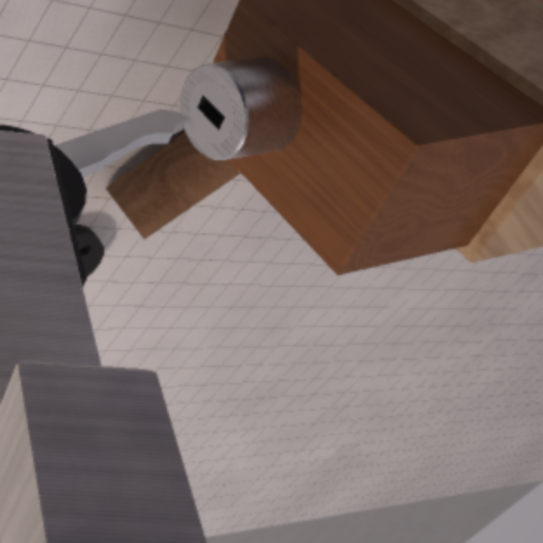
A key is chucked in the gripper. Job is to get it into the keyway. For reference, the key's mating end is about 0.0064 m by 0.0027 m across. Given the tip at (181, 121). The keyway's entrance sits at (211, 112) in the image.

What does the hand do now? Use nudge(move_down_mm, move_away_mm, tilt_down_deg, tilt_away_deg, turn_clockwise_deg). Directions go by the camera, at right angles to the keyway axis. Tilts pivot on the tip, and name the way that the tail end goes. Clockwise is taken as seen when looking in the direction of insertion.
nudge(-0.8, 5.8, -8, 8, -2)
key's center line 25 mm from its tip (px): (81, 156)
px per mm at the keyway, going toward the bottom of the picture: 5.2
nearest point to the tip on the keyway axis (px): (161, 119)
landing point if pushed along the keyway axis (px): (232, 113)
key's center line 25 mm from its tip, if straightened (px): (64, 138)
